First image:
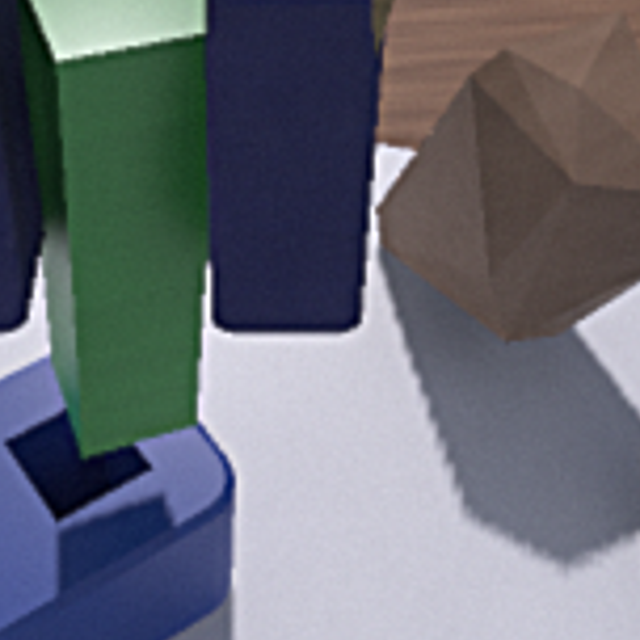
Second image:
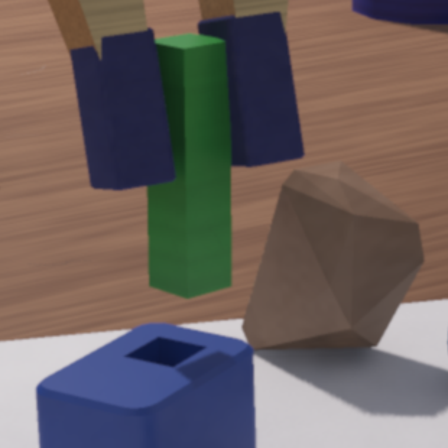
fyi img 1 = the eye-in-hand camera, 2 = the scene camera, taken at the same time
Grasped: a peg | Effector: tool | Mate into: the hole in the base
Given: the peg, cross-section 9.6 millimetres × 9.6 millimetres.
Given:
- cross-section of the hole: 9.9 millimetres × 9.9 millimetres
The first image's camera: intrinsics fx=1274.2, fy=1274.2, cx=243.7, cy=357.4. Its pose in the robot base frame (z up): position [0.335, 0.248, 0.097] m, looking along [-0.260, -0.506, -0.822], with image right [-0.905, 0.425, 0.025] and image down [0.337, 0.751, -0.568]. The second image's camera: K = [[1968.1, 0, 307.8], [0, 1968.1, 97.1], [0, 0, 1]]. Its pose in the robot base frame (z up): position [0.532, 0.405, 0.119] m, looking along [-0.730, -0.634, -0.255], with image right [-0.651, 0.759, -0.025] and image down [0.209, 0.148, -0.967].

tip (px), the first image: [123, 394]
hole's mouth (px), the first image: [78, 455]
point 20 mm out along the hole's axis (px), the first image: [56, 324]
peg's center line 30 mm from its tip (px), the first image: [118, 128]
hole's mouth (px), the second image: [165, 351]
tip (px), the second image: [190, 286]
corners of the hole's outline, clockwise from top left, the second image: [123, 356], [158, 336], [207, 346], [173, 367]
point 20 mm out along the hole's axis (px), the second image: [160, 235]
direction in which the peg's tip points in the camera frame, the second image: [0.00, 0.98, 0.21]
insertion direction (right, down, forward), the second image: [0.02, 0.97, 0.25]
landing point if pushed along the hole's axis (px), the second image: [193, 347]
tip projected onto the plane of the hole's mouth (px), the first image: [129, 459]

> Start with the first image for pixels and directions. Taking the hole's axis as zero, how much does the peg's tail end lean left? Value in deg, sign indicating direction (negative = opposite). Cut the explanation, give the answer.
-3

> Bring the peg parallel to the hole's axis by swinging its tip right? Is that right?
yes

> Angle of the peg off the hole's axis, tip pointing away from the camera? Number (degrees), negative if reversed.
-1

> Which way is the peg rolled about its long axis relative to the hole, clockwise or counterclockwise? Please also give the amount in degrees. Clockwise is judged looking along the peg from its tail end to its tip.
clockwise, 14°

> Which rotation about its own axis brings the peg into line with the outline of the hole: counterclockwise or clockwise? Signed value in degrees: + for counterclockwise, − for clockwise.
+14

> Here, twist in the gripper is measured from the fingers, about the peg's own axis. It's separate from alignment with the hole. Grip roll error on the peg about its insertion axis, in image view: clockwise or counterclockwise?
counterclockwise

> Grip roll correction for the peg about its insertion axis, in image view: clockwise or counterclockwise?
clockwise

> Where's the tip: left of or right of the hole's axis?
right

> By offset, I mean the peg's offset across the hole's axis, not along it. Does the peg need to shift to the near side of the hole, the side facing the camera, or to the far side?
far

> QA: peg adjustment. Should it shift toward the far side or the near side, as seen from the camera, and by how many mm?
Far side, 1.1 mm

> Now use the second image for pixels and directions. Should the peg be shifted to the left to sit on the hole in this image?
Yes

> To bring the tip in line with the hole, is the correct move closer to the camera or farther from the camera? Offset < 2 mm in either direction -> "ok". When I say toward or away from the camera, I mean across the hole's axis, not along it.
ok
